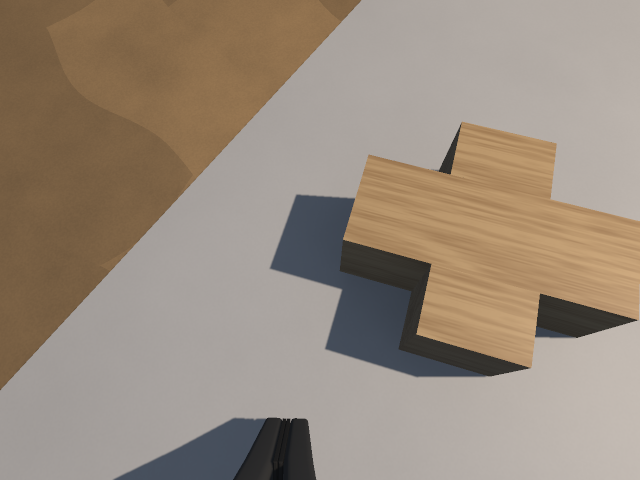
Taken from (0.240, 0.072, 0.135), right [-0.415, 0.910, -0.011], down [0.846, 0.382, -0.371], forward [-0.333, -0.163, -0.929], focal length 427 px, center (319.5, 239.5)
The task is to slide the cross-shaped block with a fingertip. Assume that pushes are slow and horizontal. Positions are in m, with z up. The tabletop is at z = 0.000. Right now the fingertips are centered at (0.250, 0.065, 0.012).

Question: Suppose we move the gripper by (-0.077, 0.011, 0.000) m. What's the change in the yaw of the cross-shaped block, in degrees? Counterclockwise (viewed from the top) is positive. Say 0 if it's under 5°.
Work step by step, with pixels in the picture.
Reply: The push goes from (286, 439) to (424, 213).
In the picture, it goes mostly up.
The center of mass is at (475, 248).
The push's line passes left of the center of mass.
Pushing up, left of the center of mass, turns it clockwise.
Answer: -22

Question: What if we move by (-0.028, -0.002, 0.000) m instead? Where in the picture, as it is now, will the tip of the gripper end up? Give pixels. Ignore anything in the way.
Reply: (323, 339)

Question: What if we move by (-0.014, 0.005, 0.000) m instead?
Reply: (327, 394)

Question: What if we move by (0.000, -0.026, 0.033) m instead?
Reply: (155, 390)

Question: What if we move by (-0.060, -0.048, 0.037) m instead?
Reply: (208, 117)
